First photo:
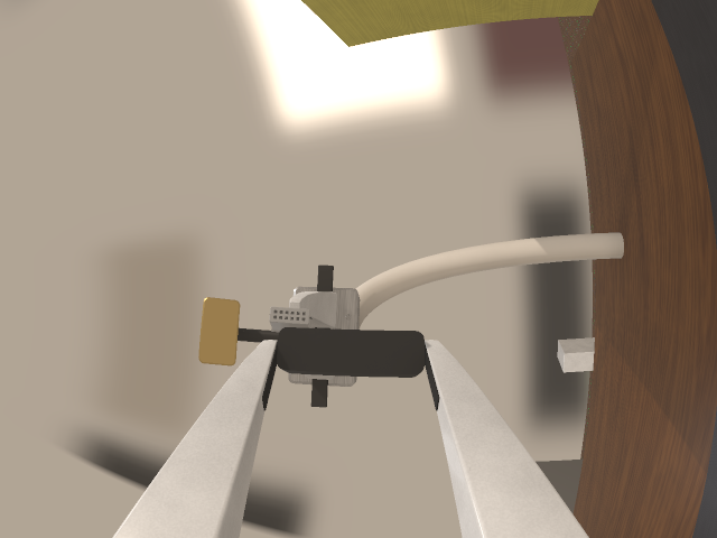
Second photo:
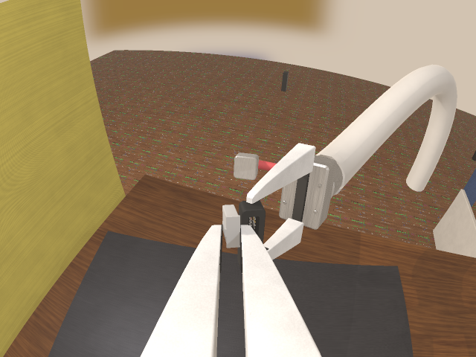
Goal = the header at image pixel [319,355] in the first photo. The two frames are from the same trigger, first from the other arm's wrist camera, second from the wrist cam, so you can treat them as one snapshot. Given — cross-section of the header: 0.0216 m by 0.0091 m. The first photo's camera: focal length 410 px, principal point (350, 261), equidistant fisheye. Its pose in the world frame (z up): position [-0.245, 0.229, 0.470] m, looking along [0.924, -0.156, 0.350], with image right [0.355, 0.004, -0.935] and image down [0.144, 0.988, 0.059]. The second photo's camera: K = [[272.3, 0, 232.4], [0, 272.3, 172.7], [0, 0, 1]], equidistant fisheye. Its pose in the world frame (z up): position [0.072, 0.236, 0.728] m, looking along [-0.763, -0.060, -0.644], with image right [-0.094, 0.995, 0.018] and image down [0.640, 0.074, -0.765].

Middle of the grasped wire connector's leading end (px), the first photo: (289, 315)
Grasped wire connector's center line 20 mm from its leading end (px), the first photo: (291, 324)
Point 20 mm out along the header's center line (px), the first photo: (324, 360)
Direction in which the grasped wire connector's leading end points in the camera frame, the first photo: [0.10, -0.37, -0.92]
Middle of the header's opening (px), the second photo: (253, 228)
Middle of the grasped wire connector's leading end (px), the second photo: (228, 218)
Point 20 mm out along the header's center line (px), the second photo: (258, 242)
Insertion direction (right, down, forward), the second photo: [-0.13, -0.37, 0.92]
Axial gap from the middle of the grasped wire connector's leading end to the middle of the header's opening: 12.8 mm
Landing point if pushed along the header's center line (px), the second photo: (226, 209)
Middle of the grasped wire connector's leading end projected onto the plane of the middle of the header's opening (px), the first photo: (284, 309)
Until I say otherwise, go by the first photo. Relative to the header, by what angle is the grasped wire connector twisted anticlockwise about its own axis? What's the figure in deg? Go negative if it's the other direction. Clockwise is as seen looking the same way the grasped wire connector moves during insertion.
0.1
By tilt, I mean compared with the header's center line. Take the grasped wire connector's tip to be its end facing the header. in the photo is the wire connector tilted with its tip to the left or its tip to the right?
right
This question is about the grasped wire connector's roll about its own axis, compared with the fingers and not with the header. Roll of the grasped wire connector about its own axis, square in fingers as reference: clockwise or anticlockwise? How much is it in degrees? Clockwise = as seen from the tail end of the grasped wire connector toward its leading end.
Anticlockwise, 0.6°
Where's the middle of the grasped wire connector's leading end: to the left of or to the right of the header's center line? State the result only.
Left
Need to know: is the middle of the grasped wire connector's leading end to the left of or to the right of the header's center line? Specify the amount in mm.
Left, 18.0 mm
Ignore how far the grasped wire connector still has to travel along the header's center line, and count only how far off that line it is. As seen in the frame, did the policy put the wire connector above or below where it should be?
Above
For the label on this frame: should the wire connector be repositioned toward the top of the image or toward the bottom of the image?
Bottom
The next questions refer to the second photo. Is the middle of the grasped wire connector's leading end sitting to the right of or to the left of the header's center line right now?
Left
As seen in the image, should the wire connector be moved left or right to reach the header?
Right
